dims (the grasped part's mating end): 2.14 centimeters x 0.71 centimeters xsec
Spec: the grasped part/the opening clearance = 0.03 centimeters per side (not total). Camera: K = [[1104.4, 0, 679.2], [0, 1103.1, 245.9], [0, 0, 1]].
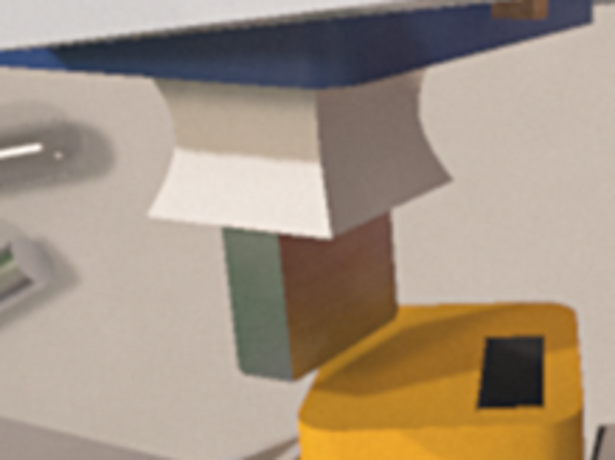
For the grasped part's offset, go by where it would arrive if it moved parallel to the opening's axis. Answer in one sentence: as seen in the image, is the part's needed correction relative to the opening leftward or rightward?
Its needed correction is rightward.
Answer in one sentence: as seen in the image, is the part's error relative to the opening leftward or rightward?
Its error is leftward.
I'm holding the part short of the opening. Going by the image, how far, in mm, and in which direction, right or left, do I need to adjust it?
21.8 mm, right
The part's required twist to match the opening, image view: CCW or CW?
CCW
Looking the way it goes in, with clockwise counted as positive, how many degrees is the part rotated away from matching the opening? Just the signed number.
+25
